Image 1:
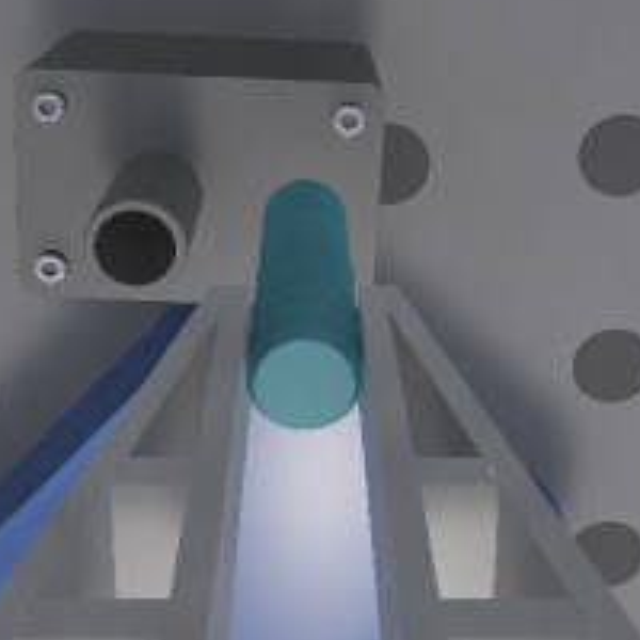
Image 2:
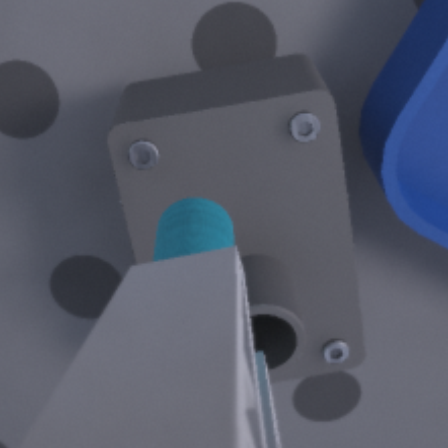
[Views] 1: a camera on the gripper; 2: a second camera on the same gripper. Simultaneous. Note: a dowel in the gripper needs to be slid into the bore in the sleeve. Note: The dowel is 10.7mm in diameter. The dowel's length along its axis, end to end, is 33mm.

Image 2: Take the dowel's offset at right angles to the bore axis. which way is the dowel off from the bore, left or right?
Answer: left

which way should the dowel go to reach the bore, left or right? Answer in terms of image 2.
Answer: right

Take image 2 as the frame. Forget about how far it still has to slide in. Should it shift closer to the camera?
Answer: No
